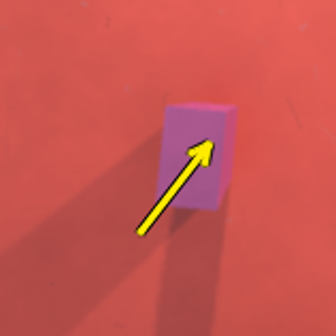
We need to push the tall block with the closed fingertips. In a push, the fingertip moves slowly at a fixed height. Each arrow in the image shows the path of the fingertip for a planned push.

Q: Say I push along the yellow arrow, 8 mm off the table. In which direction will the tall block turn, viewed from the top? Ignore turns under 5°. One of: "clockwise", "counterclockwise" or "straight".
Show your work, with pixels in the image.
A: The push goes from [140, 232] to [208, 144].
In the image, it goes mostly up.
The center of mass is at [203, 147]. Projected to the push's height, it's at [211, 140].
The push's line passes through the center of mass.
Pushing up, through the center of mass, slides it with almost no turn.
Answer: straight
